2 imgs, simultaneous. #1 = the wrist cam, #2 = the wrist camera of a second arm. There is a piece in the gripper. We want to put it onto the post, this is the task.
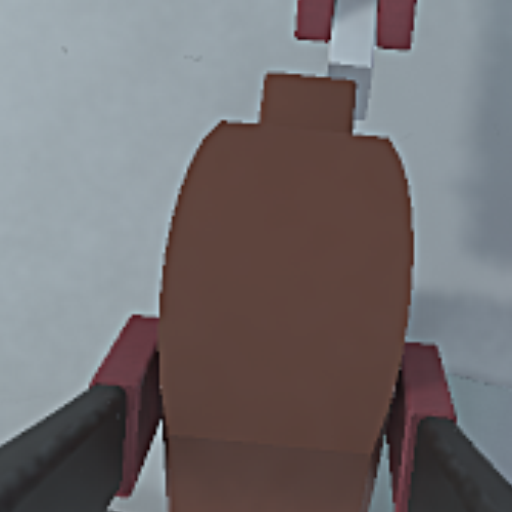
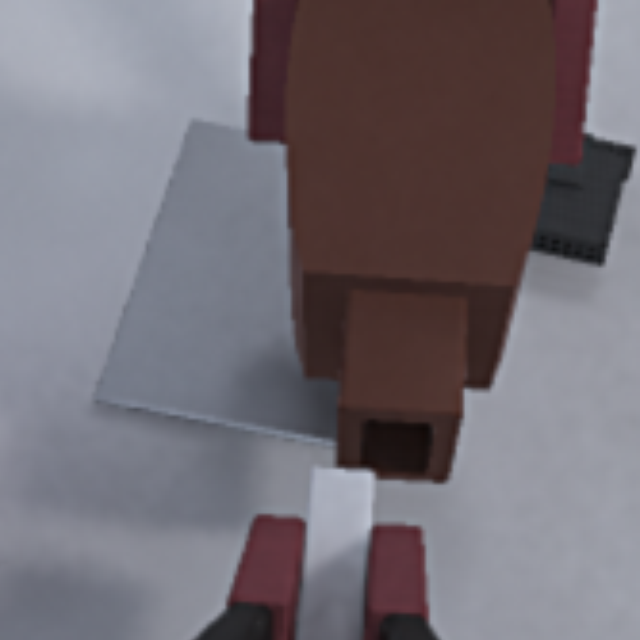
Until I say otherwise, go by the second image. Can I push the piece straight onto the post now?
Not yet. Tilt the piece's rear end 9 degrees further from the camera, pivoting on its leading end. Shift the piece 6.3 mm to the left and 0.7 mm further from the camera. Then slide it straight on.

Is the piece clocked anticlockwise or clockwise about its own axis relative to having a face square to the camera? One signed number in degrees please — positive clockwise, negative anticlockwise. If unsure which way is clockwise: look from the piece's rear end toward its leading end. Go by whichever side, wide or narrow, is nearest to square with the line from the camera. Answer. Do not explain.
-1
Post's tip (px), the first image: (347, 92)
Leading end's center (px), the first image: (307, 123)
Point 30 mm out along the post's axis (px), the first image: (333, 243)
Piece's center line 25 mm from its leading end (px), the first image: (294, 239)
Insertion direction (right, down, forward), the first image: [0.08, -0.85, 0.51]
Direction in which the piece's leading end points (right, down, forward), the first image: [0.07, -0.77, 0.64]
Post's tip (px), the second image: (341, 501)
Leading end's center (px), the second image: (396, 447)
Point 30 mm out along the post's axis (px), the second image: (357, 305)
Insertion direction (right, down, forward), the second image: [-0.05, 0.84, -0.54]
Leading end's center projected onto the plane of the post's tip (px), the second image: (392, 502)
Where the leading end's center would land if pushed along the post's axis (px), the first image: (311, 86)

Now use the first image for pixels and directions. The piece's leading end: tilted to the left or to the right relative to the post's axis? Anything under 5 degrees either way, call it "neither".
neither
